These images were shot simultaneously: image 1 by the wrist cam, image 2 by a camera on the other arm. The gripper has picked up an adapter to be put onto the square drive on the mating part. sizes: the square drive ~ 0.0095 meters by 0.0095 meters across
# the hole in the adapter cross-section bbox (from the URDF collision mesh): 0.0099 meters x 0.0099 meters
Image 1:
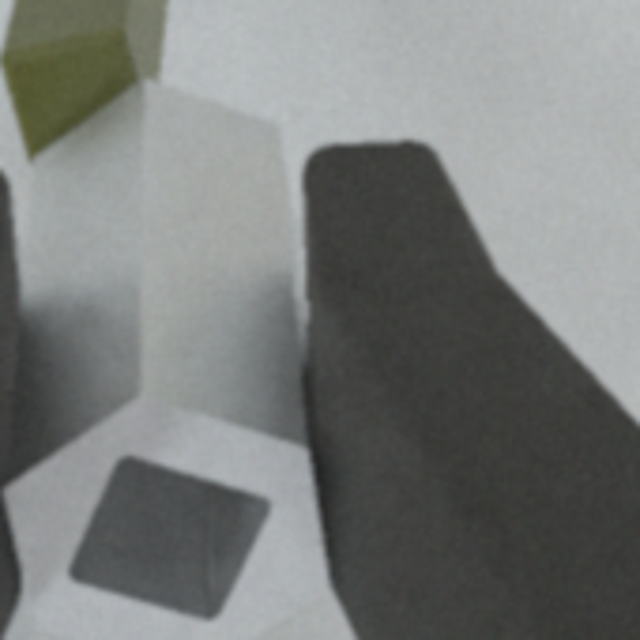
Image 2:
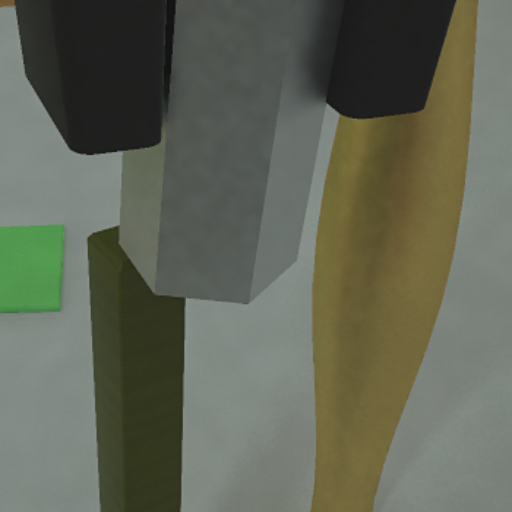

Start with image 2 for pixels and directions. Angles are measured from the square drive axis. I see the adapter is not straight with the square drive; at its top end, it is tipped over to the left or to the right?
It is tipped to the right.
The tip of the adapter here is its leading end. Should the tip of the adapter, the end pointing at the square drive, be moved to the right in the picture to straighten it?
Yes
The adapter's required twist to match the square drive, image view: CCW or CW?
CCW
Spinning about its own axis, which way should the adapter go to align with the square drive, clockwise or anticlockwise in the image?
It should go anticlockwise.
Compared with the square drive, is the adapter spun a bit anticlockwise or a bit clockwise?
clockwise
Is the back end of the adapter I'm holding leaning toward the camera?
Yes.
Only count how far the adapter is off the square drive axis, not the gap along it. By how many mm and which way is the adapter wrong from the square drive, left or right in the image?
8.5 mm right
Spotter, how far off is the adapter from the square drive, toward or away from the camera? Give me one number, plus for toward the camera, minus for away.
+5.2 mm
